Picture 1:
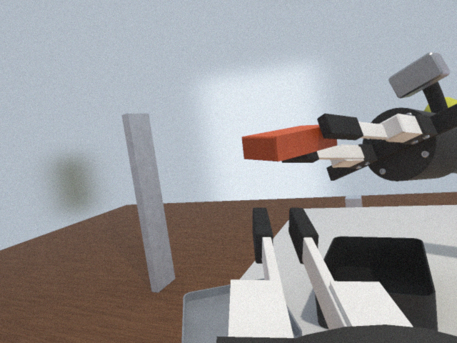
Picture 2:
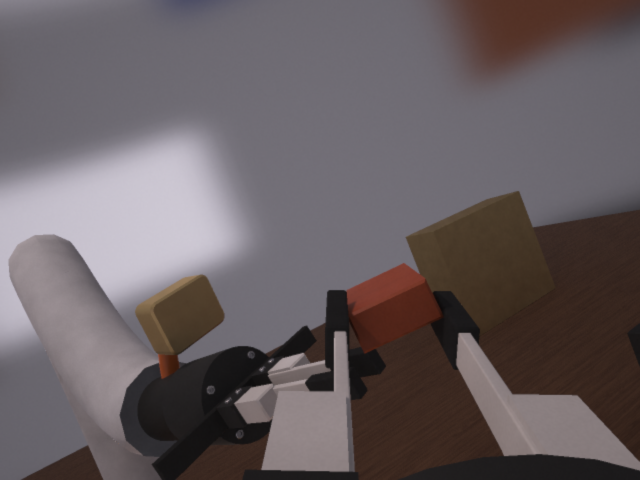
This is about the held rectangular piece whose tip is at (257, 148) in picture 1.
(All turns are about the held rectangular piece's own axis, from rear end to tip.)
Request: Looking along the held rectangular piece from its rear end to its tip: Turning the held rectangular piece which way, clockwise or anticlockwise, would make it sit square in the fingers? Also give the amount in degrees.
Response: Clockwise, 26 deg
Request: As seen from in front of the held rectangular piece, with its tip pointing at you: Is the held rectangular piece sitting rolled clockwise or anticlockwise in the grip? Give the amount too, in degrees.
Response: Clockwise, 26 deg
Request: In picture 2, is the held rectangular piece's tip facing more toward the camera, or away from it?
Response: Away
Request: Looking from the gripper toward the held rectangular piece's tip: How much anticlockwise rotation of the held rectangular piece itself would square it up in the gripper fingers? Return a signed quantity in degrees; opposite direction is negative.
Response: -26
